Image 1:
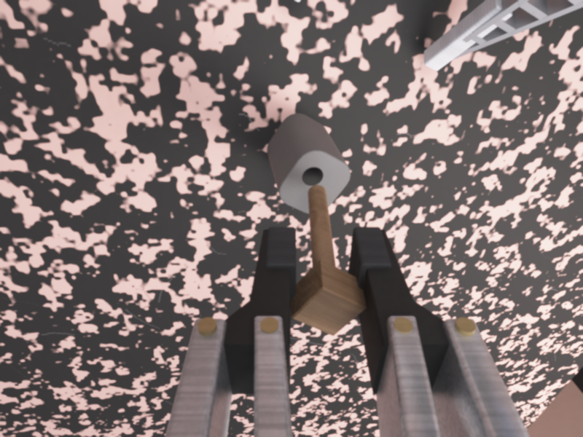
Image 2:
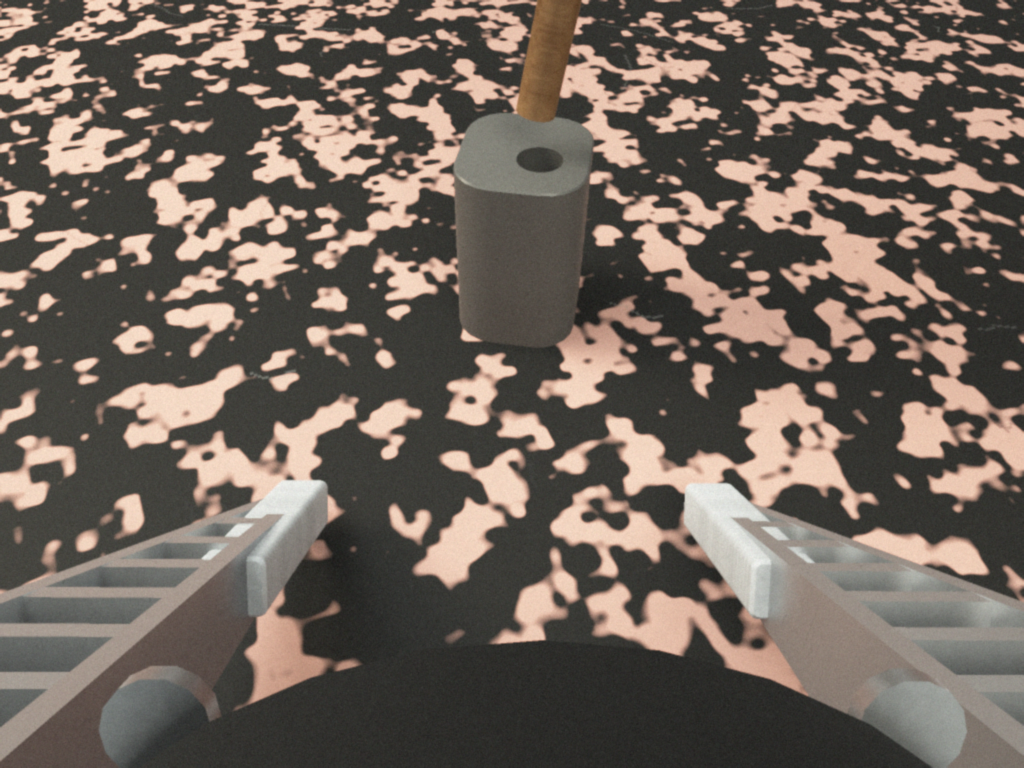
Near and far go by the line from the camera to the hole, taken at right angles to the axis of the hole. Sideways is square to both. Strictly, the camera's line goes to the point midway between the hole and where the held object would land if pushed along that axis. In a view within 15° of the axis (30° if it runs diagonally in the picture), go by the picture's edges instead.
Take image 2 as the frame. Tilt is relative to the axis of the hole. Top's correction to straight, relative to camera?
4° toward the camera.
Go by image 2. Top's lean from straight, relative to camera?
4° away from the camera.
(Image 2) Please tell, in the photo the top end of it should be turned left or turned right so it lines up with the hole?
left
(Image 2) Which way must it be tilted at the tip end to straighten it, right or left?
right
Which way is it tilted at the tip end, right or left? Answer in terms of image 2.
left
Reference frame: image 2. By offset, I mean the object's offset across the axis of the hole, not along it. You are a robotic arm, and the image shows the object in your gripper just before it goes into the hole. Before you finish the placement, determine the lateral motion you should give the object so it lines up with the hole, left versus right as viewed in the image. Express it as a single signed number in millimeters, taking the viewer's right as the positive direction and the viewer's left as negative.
+1 mm
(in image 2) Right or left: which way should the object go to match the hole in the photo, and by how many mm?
Right, 1 mm
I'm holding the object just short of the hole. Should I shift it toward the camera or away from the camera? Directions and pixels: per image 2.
I should shift it toward the camera.
